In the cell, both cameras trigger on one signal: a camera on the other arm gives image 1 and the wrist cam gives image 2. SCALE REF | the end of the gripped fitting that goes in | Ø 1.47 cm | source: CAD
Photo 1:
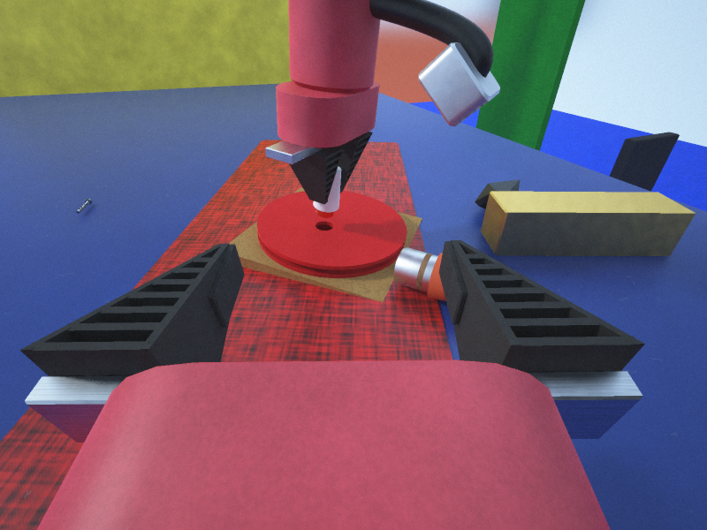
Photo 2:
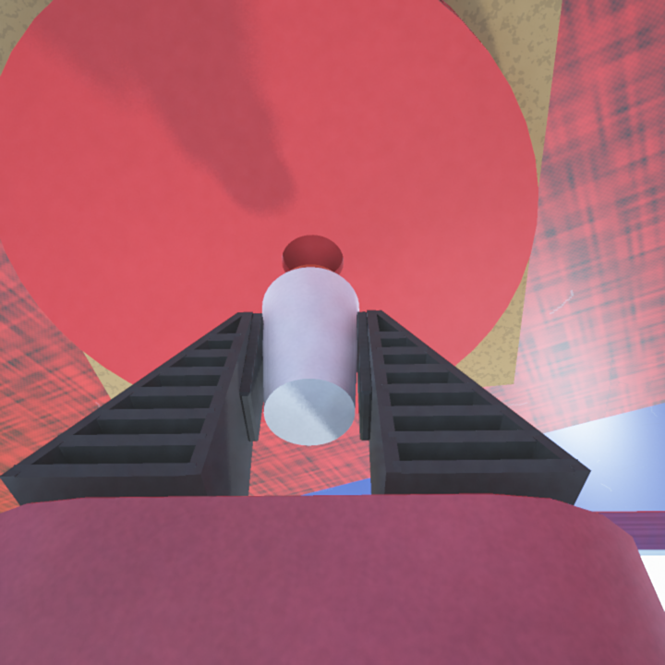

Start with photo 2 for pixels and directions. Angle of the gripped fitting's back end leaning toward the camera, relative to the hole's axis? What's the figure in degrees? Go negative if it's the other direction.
6
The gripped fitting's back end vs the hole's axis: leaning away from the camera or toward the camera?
toward
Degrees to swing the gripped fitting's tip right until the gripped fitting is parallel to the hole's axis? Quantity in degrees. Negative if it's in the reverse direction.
1
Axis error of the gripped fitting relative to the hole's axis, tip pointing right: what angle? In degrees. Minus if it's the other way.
-1
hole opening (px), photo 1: x=324, y=225
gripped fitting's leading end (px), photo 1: x=325, y=213
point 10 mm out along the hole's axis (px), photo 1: x=324, y=215
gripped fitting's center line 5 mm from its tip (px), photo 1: x=325, y=207
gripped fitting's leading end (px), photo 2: x=311, y=292
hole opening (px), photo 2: x=312, y=261
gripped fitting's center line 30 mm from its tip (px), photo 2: x=310, y=377
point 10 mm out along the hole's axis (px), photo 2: x=311, y=286
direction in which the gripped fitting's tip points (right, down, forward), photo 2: [-0.03, -0.57, 0.82]
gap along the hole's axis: 12.1 mm
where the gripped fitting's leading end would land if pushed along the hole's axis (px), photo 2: x=312, y=261
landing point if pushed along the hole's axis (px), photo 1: x=324, y=225
